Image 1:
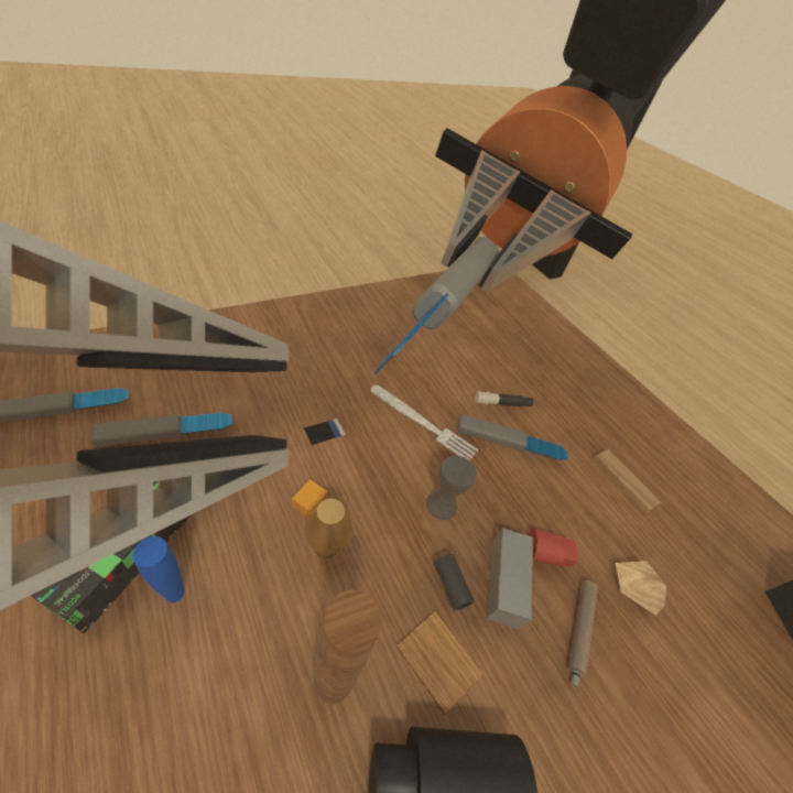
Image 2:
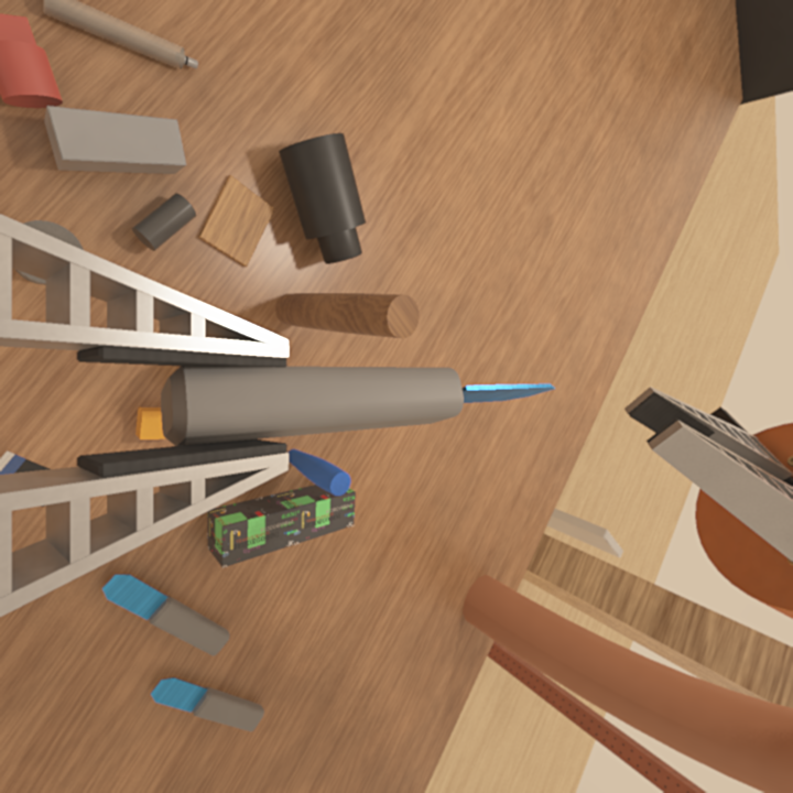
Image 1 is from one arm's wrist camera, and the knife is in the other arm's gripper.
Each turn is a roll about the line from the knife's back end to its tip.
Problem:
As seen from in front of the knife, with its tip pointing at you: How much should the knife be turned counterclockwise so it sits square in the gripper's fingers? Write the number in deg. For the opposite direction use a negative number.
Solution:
14
